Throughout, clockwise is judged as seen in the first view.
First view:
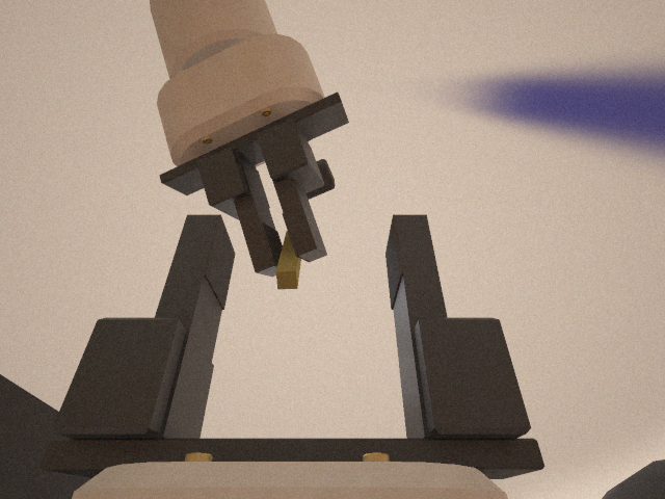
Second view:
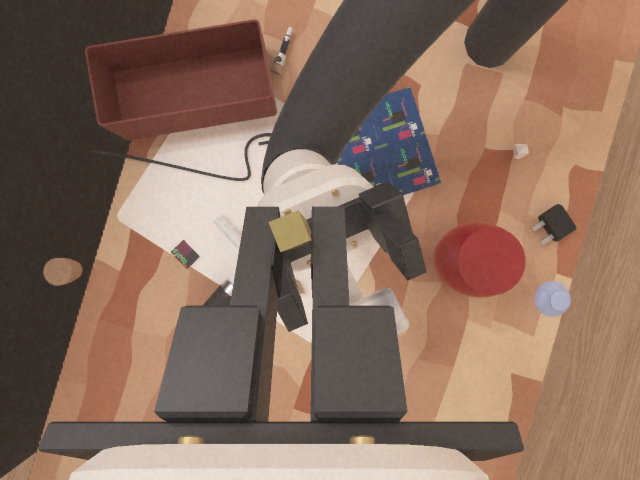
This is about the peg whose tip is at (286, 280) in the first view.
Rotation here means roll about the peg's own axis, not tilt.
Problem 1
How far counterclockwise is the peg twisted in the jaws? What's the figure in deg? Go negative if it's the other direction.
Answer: -22
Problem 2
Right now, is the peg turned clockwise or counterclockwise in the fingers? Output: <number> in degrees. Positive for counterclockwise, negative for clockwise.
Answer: -22
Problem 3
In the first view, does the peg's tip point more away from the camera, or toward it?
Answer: Toward
